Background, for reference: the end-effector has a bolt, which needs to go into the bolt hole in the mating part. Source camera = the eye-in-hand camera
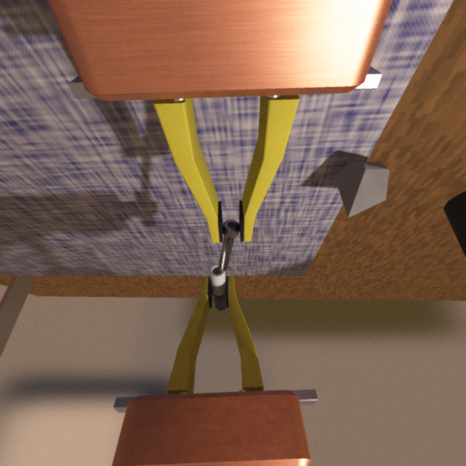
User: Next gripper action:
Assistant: Tilt the bolt's back end 9.9° to the left, pivoting on its tip. Shift the bolt 5.2 mm to the left. Then slide it straight in.
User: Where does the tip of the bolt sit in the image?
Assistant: (222, 267)
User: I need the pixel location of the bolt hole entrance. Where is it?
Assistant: (217, 270)
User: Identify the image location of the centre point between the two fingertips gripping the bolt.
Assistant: (231, 230)
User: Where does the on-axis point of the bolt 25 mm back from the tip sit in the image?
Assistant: (226, 249)
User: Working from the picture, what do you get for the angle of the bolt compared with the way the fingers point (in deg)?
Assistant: 10.0°
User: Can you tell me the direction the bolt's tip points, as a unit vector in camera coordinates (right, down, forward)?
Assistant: [-0.15, 0.68, 0.72]
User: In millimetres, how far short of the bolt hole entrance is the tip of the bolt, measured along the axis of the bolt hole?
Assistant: 3.3 mm
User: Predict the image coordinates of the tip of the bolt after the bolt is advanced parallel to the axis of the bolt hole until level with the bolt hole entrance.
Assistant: (223, 269)
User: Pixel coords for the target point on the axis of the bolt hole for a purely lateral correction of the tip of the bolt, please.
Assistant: (216, 268)
